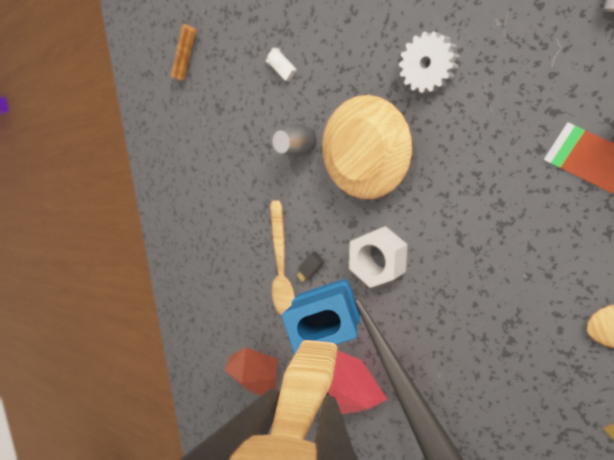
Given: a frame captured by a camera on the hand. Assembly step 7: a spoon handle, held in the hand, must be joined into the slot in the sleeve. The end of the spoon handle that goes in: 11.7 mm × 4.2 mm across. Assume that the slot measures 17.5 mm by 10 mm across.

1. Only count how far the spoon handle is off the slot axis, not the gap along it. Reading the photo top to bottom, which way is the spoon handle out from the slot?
Toward the bottom

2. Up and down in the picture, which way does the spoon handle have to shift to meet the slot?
Up

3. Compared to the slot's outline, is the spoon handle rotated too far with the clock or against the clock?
with

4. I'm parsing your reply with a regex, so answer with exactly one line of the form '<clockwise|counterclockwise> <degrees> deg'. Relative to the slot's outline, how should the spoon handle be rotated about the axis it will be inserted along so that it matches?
counterclockwise 23.3 deg

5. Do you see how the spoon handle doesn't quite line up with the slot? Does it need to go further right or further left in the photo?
It needs to go further left.

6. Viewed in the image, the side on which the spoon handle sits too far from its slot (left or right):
Right
